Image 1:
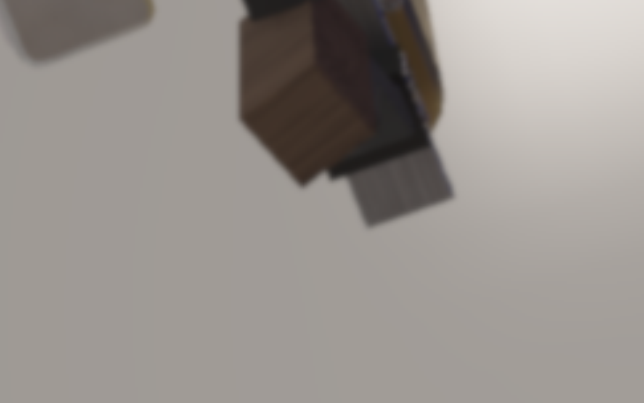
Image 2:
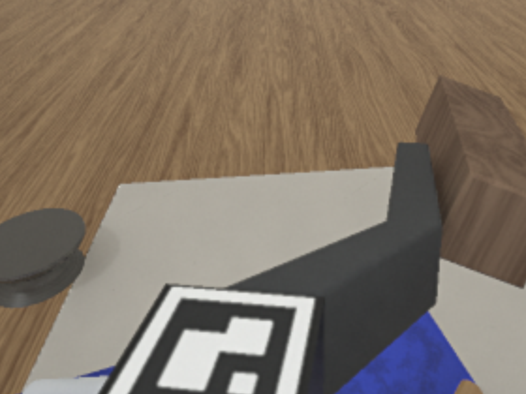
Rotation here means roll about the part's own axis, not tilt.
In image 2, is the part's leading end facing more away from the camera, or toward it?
Away
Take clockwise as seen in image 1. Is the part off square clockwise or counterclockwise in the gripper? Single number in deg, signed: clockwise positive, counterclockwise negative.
-19
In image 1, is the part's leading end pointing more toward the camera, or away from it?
Toward
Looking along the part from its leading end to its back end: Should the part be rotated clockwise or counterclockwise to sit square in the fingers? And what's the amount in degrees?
19 degrees clockwise
